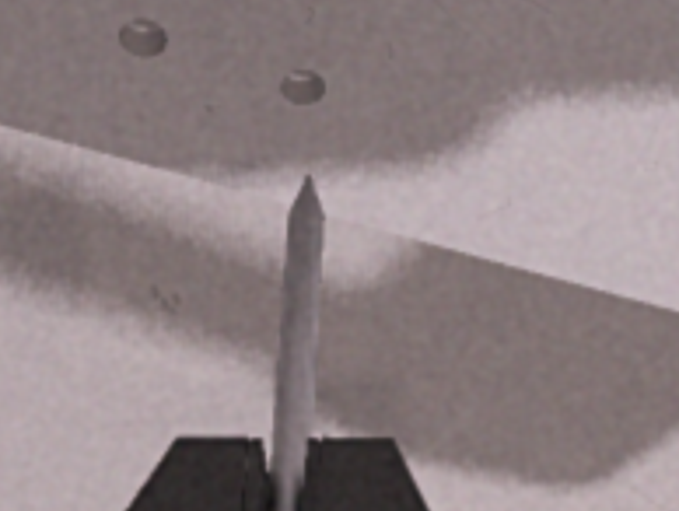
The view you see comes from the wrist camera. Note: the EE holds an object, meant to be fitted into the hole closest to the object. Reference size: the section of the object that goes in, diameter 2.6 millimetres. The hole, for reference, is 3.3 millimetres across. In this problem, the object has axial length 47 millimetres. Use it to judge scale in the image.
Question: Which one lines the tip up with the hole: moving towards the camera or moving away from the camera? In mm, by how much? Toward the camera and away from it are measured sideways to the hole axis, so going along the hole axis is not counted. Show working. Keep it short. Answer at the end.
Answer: Tip at [308, 176], hole at [303, 87]
Gap along the axis ≈ 5.5 mm
Pushed straight in, it lands at [307, 122]
Its miss has a component of 34.8 px away from the camera
Scale that way ≈ 10.68 px/mm
Offset = 34.8 / 10.68 = 3.3 mm
=> towards, 3.3 mm
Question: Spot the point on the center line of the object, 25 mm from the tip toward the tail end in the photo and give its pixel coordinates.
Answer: [290, 465]
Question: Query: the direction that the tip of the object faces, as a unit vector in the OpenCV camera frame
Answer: [0.02, -0.86, 0.51]
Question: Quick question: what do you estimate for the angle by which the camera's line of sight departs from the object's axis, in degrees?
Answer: 45°
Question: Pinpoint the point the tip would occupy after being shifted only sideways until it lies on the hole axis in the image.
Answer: [304, 141]
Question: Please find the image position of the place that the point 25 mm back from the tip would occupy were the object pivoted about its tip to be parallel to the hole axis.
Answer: [316, 464]
